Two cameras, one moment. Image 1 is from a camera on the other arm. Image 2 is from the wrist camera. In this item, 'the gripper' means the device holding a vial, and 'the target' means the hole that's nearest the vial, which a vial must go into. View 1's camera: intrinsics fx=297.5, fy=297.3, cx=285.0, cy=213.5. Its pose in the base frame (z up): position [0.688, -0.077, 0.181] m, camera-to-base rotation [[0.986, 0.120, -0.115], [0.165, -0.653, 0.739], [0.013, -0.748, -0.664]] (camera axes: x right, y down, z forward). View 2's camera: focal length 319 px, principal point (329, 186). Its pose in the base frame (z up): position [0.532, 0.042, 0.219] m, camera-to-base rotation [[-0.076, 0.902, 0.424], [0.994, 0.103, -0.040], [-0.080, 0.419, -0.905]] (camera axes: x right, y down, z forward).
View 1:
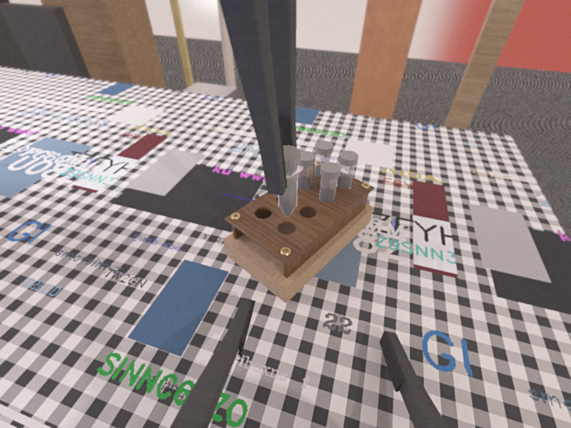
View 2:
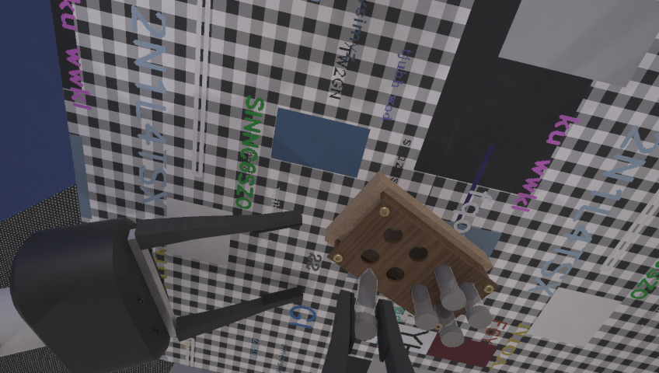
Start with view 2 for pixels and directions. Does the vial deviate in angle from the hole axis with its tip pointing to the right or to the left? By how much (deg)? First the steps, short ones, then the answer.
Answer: Tip at (369, 269)
30 mm back along its center line: (365, 303)
If it were straight, that would be at (371, 304)
The difference has a component of 5.0 px to the left
At about 1.78 px/mm, that's 5.0 / 1.78 = 2.8 mm
Its rear end leans asin(2.8 / 30) = 5° that way, so its tip points to the right
So: right, 5°
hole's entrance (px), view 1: (286, 228)
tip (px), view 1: (287, 215)
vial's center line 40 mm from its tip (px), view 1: (287, 166)
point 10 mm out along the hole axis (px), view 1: (286, 217)
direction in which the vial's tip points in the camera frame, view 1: [0.01, 0.68, 0.73]
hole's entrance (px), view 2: (370, 257)
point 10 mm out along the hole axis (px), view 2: (370, 266)
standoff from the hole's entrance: 12.4 mm
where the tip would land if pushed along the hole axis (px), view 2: (368, 257)
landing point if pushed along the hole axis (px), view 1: (287, 229)
